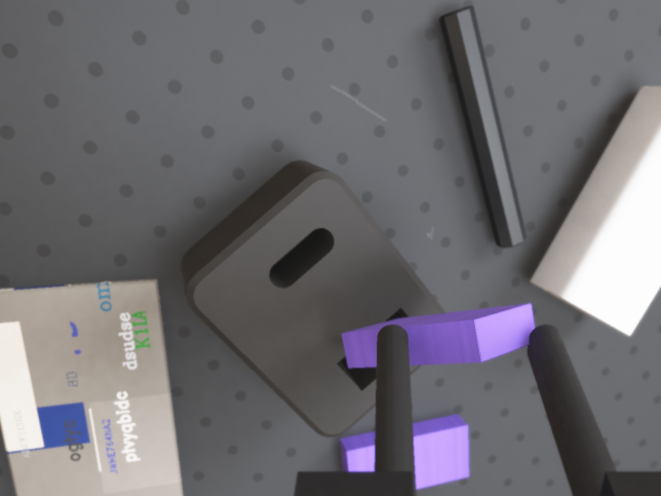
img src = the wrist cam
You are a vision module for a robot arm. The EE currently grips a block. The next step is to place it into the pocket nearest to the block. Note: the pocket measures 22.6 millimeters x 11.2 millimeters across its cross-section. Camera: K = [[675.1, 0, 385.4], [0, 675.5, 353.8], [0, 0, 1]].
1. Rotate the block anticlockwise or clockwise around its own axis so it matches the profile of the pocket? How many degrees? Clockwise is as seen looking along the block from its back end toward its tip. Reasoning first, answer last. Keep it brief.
Across its tip, its midline runs from (370, 325) to (377, 359)
Matched to the pocket, that would run from (363, 330) to (383, 353)
So it's rolled about 36° clockwise
So: 36° anticlockwise

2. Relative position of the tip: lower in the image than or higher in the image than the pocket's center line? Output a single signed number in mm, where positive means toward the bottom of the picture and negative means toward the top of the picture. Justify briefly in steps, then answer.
Tip at (373, 342), pocket at (381, 349)
Gap along the axis ≈ 5.8 mm
Pushed straight in, it lands at (367, 335)
Its miss has a component of 16.2 px toward the top of the picture
Scale that way ≈ 3.54 px/mm
Offset = 16.2 / 3.54 = 4.6 mm
So: -4.6

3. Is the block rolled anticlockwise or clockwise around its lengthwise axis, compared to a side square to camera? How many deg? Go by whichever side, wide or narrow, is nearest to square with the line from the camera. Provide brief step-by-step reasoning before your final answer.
Across its tip, its midline runs from (370, 325) to (377, 359)
Square to the camera, that would run from (372, 325) to (375, 359)
So it's rolled about 8° anticlockwise
So: 8° anticlockwise

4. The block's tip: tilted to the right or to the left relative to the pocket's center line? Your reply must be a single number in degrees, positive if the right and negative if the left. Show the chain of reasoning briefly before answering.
Tip at (373, 342)
30 mm back along its center line: (463, 335)
If it were straight, that would be at (414, 387)
The difference has a component of 56.3 px to the right
At about 4.25 px/mm, that's 56.3 / 4.25 = 13.2 mm
Its back end leans asin(13.2 / 30) = 26° that way, so its tip points to the left
So: -26

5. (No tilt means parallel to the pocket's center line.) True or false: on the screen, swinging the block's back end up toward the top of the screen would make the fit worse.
True

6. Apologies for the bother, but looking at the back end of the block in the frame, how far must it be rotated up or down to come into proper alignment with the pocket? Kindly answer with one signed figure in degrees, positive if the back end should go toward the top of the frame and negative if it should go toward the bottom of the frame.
-18°

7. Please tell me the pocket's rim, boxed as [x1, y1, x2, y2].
[336, 307, 424, 391]

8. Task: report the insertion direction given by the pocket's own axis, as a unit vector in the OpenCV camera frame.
[-0.31, -0.34, 0.89]

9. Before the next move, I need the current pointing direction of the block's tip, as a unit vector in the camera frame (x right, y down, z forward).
[-0.68, 0.04, 0.73]
